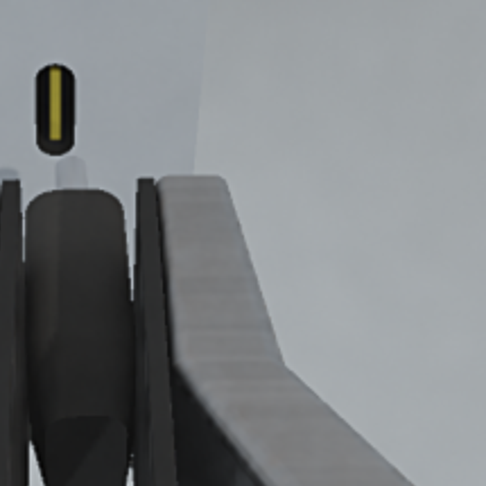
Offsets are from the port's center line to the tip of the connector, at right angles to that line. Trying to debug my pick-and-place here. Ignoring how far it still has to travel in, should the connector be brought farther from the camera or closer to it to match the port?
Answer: Closer

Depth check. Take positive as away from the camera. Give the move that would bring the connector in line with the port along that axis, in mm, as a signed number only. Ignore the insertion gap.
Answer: -3

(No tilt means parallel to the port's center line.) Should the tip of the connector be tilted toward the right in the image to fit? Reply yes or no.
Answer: yes

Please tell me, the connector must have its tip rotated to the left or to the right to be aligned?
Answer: To the right.

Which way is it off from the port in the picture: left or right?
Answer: Right

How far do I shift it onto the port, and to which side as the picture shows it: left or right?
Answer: 1 mm to the left

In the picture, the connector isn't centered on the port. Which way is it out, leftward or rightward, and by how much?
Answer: Rightward, 1 mm
